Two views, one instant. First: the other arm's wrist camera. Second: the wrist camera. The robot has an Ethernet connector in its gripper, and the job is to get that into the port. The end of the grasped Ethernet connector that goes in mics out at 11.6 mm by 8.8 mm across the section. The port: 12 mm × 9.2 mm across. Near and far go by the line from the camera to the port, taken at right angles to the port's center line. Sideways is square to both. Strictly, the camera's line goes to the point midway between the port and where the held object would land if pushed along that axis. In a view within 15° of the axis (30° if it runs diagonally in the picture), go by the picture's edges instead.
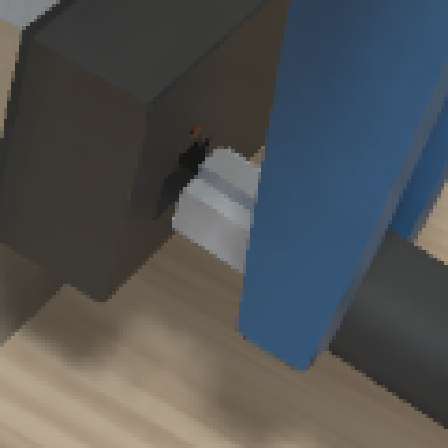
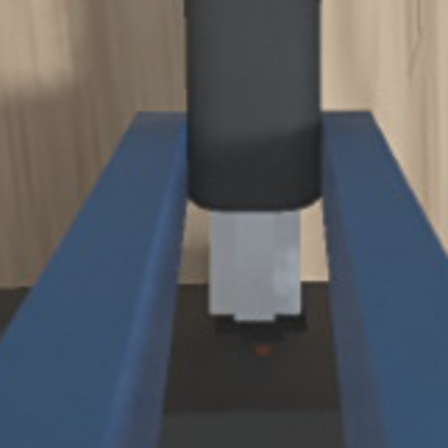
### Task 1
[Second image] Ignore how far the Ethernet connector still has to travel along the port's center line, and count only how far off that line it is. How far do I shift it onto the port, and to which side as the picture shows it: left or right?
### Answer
1 mm to the right
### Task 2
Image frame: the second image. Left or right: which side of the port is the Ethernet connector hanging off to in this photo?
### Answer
left
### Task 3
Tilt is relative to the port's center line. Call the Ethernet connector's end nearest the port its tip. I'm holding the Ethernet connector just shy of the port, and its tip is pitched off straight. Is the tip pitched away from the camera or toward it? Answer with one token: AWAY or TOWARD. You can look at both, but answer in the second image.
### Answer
TOWARD
